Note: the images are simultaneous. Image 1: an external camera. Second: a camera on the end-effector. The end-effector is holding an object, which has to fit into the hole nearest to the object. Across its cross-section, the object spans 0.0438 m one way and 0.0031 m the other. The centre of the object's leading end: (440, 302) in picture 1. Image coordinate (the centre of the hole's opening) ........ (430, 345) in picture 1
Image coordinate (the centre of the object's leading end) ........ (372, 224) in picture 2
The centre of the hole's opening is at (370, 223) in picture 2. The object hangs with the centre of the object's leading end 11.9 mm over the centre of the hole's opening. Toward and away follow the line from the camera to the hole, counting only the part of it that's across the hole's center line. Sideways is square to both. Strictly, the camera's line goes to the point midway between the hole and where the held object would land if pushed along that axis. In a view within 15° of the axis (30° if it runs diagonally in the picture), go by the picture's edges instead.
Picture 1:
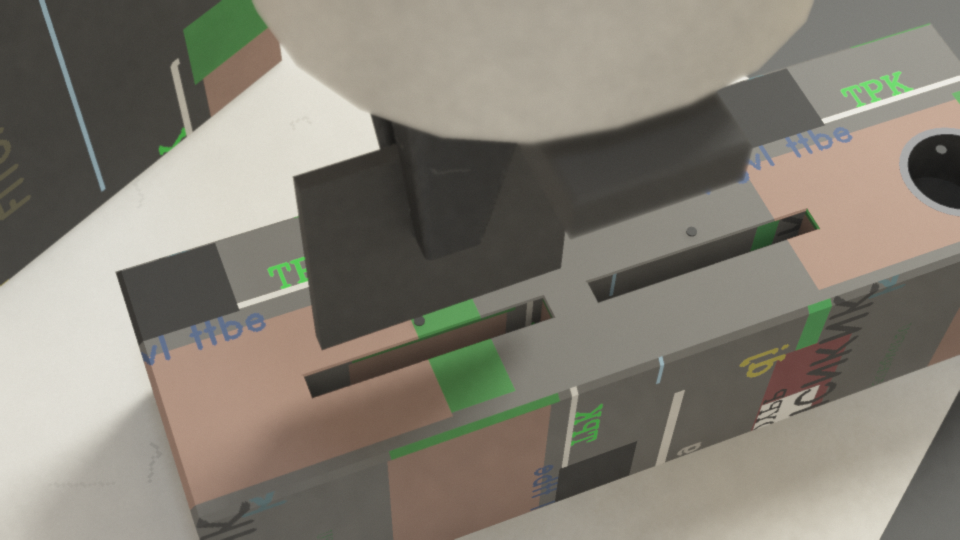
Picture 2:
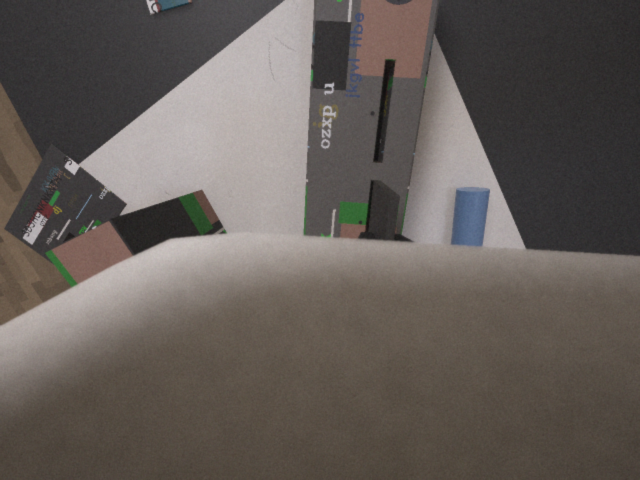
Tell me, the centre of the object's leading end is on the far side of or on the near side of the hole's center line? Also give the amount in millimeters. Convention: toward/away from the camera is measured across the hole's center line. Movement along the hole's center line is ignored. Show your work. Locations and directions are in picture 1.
Picture 1: leading end at (440, 302), hole at (430, 345)
Picture 2: leading end at (372, 224), hole at (370, 223)
Let g be the gap along the axis, d the offset away from picture 1's camera, and s the offset to the right in picture 1
s ≈ 1.9 mm
In picture 1 it looks 7.4 mm out along the axis: 0.51 g + 0.86 d - 0.01 s = 7.4
In picture 2 it looks 1.1 mm out along the axis: 0.28 g - 0.73 d - 0.62 s = 1.1
Solving: g = 12.0 mm, d = 1.5 mm
Answer: far side, 1.5 mm
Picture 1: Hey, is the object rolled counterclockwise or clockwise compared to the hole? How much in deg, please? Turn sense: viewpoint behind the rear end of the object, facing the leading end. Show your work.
Across its leading end, its midline runs from (318, 343) to (557, 262)
Matched to the hole, that would run from (318, 342) to (558, 263)
So it's rolled about 1° counterclockwise
Answer: counterclockwise, 1 degree
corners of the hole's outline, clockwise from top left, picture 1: (303, 375), (542, 296), (553, 317), (311, 397)
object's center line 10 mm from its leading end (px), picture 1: (440, 269)
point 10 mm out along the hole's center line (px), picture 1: (429, 315)
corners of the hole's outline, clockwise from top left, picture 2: (371, 180), (380, 181), (369, 262), (361, 261)
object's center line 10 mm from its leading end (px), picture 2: (374, 230)
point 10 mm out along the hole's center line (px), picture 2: (372, 228)
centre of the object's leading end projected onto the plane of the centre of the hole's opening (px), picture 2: (369, 218)
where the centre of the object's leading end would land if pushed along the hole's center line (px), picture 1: (440, 338)
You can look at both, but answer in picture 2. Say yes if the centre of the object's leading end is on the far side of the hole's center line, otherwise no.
no
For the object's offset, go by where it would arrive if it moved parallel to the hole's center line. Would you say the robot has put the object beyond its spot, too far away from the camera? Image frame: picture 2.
No
